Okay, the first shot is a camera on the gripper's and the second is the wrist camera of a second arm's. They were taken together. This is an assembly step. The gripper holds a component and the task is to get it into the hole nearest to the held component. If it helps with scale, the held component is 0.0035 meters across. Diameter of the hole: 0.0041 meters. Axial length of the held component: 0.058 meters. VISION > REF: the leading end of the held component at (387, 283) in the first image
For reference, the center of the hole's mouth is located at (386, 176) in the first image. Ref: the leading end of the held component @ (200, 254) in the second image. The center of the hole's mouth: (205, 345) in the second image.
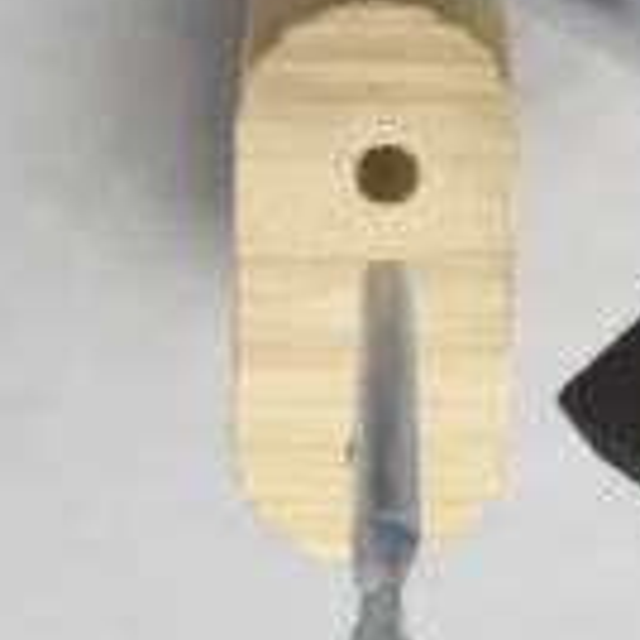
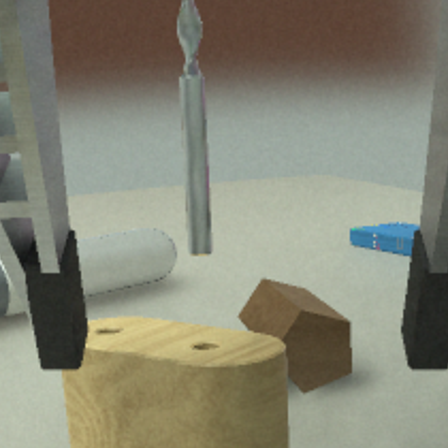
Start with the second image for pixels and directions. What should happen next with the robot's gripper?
It's lined up and straight, so guide it straight in.

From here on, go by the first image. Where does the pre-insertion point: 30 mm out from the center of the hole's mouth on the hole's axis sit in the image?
(386, 438)

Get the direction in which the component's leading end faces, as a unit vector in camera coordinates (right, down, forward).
[0.00, -0.31, 0.95]

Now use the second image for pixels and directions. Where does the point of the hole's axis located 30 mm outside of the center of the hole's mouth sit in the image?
(194, 142)

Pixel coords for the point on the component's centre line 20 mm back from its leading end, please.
(193, 116)

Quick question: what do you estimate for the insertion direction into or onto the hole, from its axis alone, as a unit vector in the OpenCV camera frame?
[0.04, 0.93, 0.35]

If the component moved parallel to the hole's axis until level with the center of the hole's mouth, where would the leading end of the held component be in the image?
(205, 345)

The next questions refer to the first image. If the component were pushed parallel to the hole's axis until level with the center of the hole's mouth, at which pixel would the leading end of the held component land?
(386, 176)

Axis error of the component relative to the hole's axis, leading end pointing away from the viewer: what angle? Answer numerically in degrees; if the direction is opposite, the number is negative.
0
